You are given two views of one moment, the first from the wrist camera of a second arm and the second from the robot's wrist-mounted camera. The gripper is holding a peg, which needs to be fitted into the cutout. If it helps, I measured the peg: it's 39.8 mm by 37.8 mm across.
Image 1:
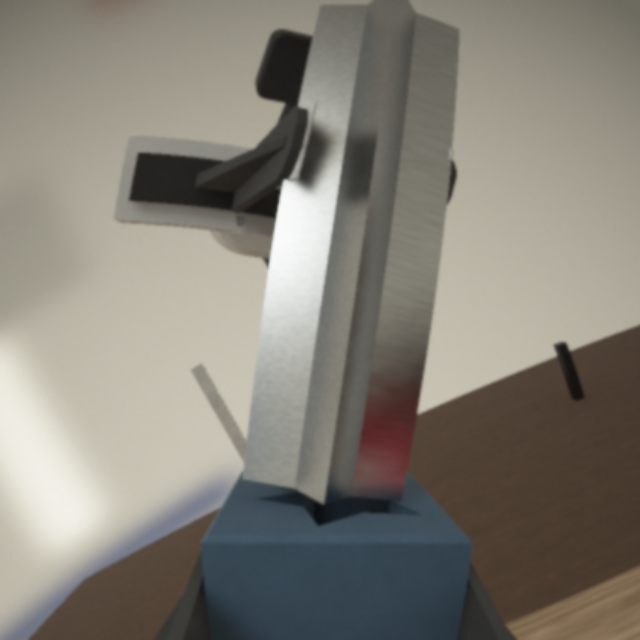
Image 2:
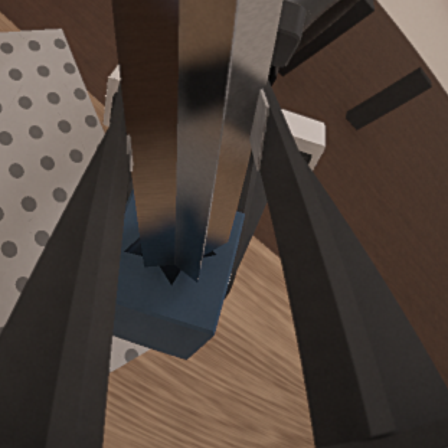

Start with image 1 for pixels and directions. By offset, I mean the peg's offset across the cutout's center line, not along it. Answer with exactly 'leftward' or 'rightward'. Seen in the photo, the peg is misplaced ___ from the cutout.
leftward

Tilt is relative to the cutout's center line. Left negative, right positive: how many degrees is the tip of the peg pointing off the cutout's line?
-8°

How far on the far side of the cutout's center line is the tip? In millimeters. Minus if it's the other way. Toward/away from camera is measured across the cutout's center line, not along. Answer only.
+1

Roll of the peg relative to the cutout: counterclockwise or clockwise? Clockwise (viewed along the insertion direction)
Counterclockwise

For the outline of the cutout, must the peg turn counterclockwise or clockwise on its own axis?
Clockwise

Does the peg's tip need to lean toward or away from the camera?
It needs to lean away from the camera.

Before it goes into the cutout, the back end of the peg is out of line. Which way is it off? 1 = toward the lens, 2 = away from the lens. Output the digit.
2
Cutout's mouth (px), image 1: [342, 498]
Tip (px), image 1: [322, 484]
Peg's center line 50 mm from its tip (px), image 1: [350, 292]
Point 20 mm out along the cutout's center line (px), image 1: [344, 421]
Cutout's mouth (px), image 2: [170, 240]
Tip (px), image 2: [182, 242]
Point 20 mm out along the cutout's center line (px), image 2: [177, 220]
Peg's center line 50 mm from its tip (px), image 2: [185, 183]
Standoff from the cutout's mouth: 4 mm
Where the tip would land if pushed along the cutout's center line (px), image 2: [180, 245]
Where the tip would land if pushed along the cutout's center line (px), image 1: [322, 497]

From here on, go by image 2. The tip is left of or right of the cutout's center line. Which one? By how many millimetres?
Right, 5 mm

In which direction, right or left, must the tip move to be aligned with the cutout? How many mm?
Left, 5 mm
